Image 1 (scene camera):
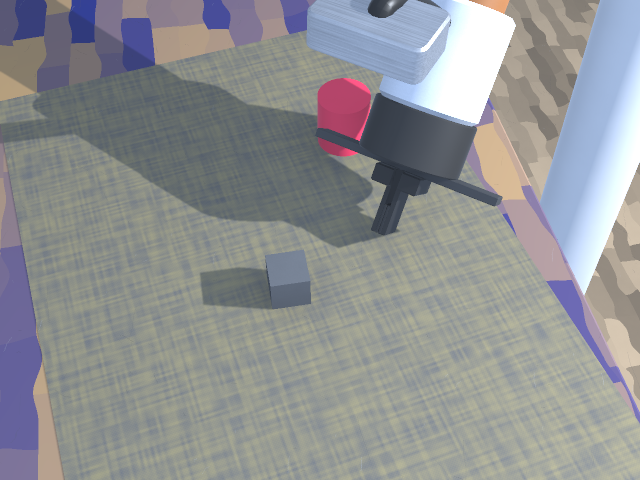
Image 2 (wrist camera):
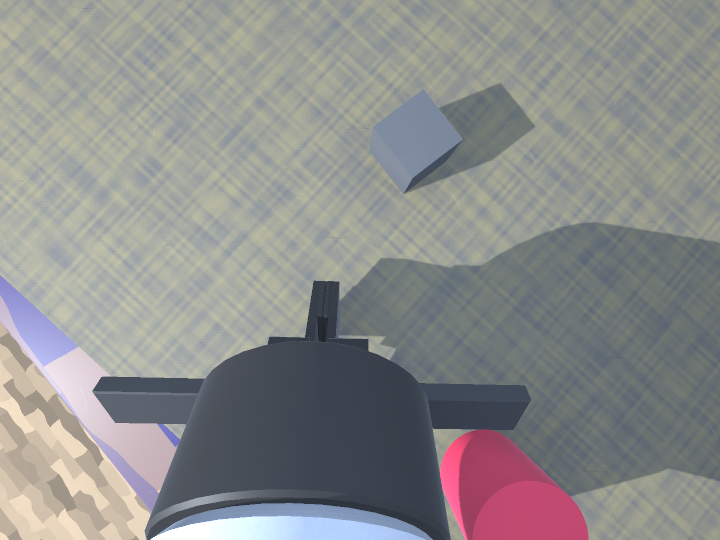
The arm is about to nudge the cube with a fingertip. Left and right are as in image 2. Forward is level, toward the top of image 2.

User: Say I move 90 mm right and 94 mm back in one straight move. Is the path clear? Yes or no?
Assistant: No

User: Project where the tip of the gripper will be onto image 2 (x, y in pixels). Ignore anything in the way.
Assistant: (538, 524)
